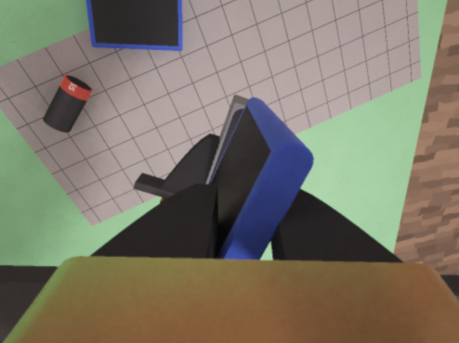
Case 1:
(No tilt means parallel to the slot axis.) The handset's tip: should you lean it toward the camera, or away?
toward
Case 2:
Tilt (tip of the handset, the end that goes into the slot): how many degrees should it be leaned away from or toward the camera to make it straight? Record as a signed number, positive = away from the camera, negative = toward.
-6°
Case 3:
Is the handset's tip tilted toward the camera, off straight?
No.
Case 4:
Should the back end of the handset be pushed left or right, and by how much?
Left, 2°
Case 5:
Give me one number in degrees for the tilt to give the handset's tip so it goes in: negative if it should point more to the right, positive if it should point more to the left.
-2°
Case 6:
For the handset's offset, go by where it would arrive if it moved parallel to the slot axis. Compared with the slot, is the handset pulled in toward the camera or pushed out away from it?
Pulled in
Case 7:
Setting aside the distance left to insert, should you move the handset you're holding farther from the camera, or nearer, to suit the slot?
Farther
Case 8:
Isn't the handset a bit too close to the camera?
Yes
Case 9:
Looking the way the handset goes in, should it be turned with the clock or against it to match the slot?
Against it
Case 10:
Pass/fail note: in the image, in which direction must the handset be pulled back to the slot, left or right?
Left
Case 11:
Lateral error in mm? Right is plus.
3.0 mm
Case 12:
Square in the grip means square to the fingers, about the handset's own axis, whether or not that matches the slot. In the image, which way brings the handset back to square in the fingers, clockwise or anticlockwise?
anticlockwise
